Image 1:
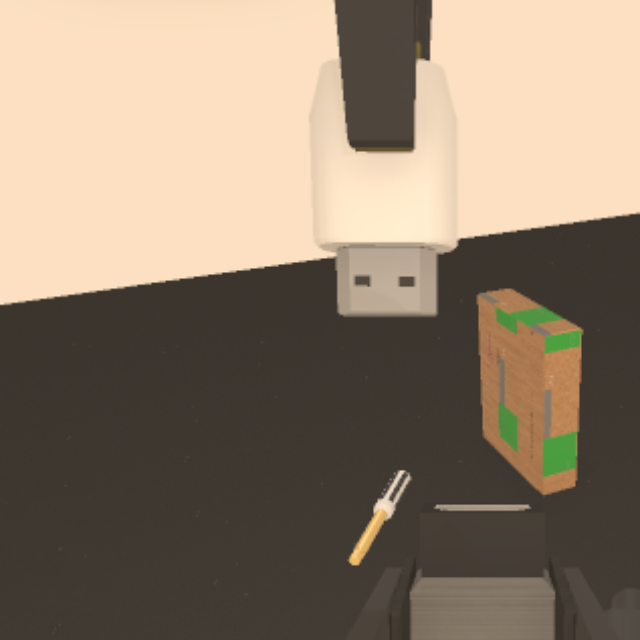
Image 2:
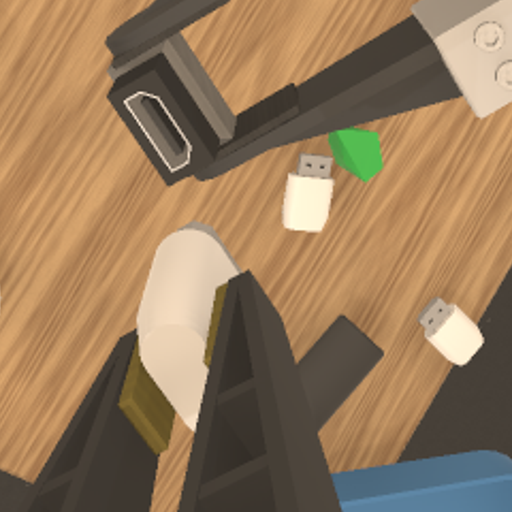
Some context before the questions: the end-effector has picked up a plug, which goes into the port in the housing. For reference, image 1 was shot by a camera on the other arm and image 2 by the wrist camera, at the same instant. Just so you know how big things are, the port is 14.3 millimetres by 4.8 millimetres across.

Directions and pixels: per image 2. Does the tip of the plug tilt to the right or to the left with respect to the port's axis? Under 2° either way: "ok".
ok
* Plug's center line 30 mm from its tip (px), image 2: (195, 373)

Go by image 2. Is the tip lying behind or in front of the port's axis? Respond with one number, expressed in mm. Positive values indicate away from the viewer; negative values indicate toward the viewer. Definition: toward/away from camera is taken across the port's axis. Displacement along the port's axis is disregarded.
5.6

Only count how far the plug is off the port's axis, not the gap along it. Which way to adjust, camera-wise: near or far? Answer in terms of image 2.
Near.
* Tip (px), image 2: (216, 258)

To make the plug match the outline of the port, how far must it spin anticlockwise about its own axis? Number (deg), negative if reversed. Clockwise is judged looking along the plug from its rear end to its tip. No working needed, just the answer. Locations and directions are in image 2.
0
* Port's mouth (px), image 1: (482, 507)
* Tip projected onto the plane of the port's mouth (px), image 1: (392, 513)
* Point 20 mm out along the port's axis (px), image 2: (143, 177)
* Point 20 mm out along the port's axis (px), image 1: (482, 378)

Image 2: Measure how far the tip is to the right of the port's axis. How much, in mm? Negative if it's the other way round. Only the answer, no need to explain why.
13.5
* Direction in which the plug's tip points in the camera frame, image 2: [0.00, -0.32, 0.95]
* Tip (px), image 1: (387, 314)
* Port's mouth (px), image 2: (161, 129)
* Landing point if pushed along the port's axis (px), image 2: (231, 179)
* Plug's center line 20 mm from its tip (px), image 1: (384, 164)

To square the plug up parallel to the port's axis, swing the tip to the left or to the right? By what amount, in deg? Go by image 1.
0°

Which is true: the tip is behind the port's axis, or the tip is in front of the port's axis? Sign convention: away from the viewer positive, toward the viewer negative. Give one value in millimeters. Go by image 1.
-4.5
